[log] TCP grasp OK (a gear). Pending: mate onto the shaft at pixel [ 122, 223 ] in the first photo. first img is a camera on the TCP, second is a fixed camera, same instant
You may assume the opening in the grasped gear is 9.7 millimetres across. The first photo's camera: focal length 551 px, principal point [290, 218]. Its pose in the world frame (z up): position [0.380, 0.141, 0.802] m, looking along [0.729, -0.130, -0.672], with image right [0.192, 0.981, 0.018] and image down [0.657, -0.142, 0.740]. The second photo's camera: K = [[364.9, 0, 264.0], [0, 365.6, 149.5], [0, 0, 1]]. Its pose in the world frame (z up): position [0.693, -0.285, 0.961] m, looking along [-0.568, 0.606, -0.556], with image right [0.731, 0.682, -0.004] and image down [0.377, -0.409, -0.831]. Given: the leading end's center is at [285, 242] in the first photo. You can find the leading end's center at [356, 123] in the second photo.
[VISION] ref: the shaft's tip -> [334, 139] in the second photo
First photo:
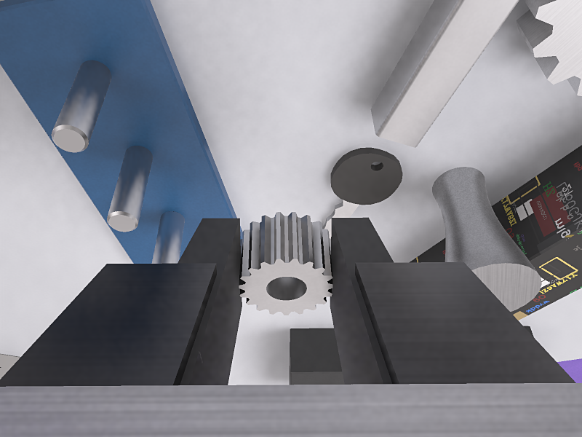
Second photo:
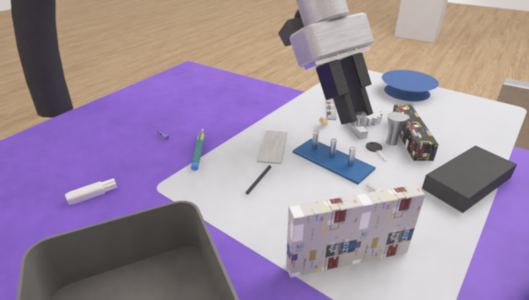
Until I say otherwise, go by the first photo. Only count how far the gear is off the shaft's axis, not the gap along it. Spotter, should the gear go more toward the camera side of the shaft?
No
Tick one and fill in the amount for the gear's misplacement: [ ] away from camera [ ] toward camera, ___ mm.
Toward camera, 10.5 mm
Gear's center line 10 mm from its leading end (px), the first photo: [286, 274]
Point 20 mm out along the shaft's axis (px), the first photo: [106, 284]
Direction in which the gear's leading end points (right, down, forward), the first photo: [-0.02, -0.73, 0.68]
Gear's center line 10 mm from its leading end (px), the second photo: [357, 116]
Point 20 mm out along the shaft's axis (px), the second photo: [335, 126]
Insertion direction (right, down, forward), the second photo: [0.00, 0.83, 0.56]
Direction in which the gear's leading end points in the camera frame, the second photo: [0.01, 0.84, 0.55]
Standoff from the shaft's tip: 9.1 mm
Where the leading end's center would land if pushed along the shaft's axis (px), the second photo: [355, 128]
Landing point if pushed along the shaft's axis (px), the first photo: [285, 216]
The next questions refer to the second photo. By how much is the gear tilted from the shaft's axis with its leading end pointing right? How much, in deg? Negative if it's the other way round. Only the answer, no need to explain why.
0
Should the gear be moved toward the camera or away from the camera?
toward the camera
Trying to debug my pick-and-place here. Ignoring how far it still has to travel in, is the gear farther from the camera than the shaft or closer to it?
Farther
